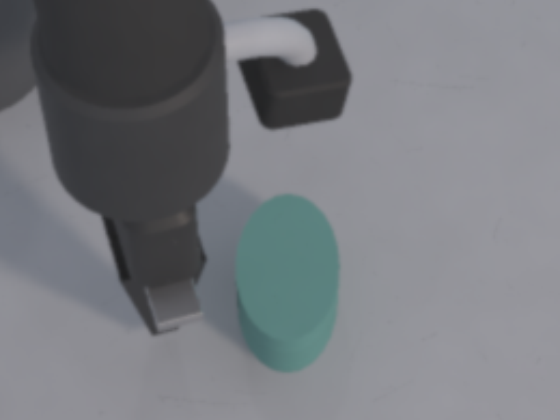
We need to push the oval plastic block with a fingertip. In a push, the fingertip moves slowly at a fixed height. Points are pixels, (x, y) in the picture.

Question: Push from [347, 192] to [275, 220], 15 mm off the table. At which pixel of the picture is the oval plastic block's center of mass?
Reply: [287, 282]

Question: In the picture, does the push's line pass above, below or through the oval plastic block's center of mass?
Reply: Above it

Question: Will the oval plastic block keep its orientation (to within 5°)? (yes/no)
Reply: no
